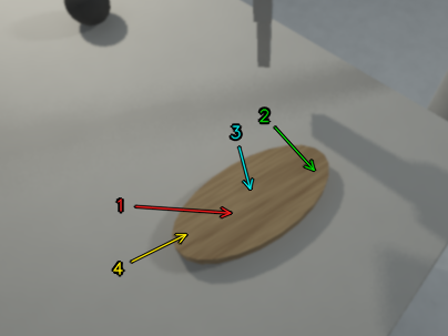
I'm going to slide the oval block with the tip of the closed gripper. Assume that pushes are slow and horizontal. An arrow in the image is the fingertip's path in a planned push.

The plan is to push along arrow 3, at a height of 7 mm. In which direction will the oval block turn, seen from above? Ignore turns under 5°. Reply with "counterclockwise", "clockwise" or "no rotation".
no rotation
